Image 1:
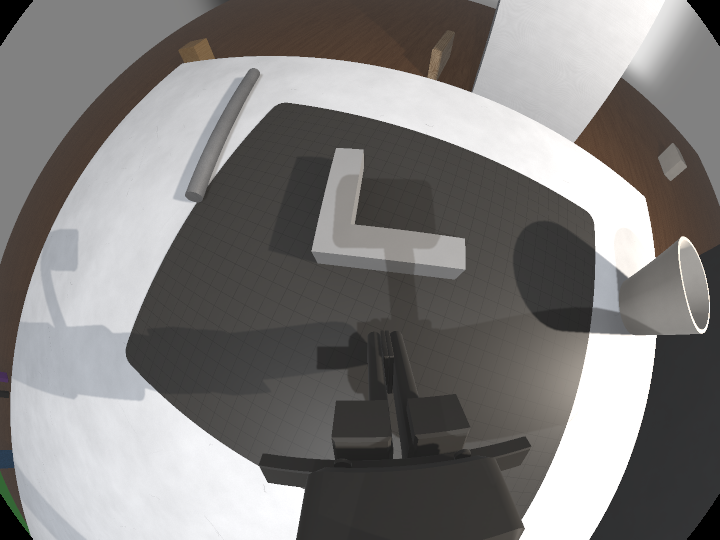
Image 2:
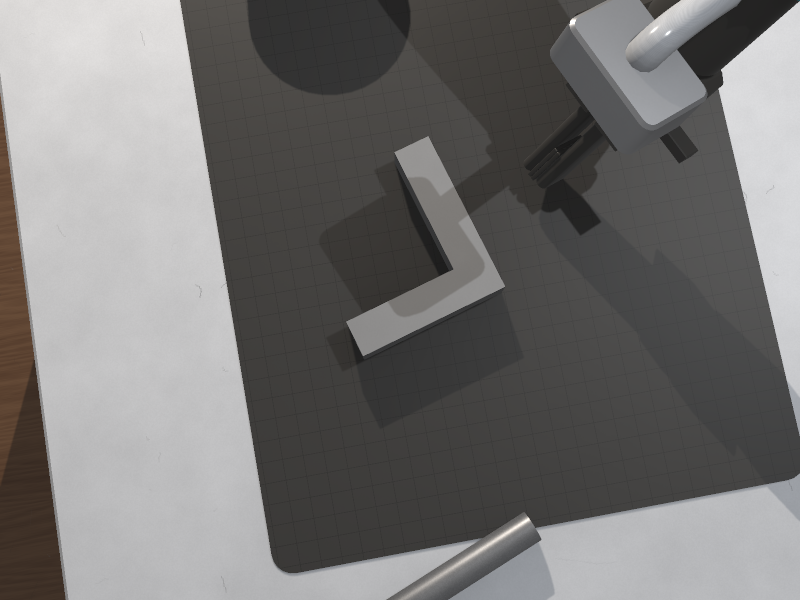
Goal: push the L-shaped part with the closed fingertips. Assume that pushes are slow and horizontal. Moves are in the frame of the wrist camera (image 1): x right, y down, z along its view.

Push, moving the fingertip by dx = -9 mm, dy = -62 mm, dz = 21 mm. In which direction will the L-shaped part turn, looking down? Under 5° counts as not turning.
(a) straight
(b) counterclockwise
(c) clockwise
a

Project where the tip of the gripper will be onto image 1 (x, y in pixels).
(366, 238)
